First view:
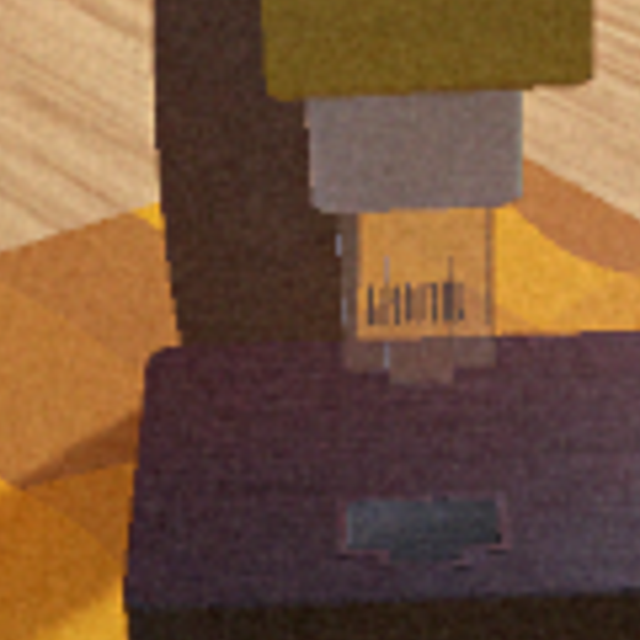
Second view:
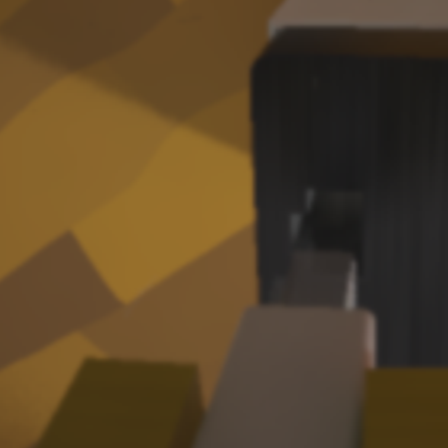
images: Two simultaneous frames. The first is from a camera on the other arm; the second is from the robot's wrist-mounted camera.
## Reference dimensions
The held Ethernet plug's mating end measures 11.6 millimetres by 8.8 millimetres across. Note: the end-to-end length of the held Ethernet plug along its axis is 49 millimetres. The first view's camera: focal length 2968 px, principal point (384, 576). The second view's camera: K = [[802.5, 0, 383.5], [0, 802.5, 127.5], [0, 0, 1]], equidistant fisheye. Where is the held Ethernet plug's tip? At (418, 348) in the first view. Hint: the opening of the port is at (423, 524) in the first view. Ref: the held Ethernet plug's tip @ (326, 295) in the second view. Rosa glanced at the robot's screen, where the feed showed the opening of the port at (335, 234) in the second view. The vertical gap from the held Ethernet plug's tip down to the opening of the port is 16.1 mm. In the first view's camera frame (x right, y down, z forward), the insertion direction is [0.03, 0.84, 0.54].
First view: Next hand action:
It's lined up and straight, so push it straight in.
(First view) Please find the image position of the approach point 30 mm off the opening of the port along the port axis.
(414, 188)
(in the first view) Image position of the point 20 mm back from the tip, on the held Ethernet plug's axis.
(412, 115)
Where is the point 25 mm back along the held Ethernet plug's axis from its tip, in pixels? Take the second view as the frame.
(297, 437)
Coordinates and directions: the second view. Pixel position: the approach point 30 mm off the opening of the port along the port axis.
(314, 365)
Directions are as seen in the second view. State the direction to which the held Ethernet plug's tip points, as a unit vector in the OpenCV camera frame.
[0.04, -0.31, 0.95]
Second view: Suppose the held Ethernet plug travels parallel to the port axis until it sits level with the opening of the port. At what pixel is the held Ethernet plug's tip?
(336, 234)
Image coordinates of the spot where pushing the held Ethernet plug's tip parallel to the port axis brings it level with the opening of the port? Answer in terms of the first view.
(422, 523)
